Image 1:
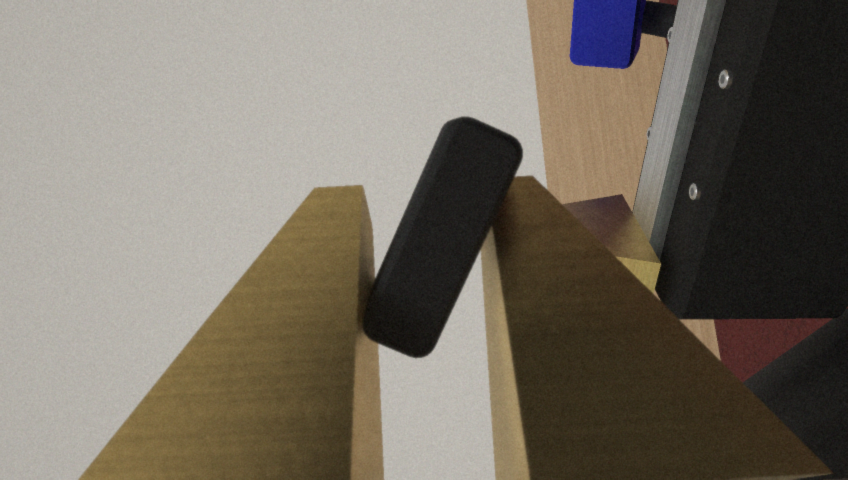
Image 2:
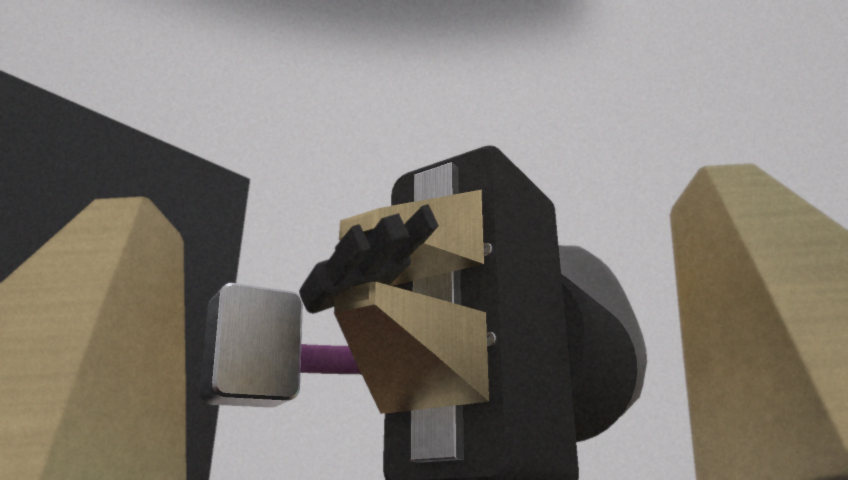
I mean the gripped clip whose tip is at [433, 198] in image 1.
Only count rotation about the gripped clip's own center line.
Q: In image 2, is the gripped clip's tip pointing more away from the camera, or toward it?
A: toward
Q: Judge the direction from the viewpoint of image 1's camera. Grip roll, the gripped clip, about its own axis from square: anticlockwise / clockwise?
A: clockwise
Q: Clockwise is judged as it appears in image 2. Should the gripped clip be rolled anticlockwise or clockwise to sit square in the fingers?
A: clockwise
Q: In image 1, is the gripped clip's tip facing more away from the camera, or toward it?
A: away
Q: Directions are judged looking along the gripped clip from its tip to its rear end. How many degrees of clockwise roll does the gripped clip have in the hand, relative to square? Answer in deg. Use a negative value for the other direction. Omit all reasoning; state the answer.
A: -27
